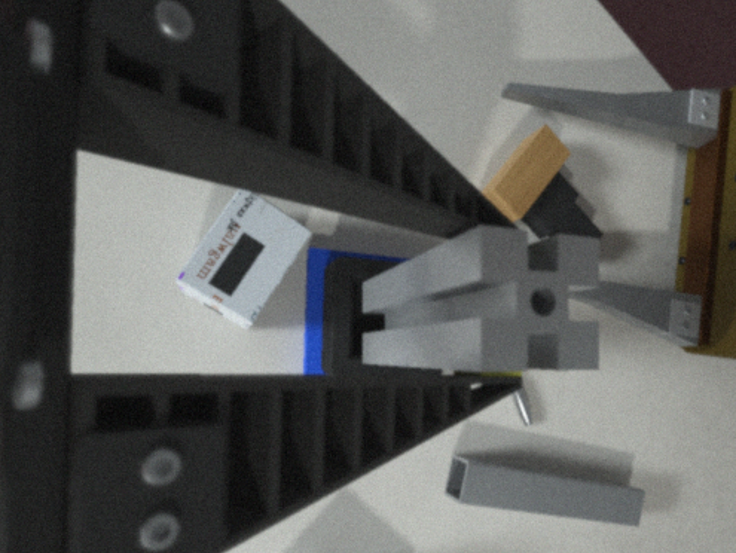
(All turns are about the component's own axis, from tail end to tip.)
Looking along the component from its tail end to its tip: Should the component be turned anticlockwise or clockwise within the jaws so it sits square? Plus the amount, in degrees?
clockwise, 1.9°
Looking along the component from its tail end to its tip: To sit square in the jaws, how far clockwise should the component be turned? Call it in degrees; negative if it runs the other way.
1.9
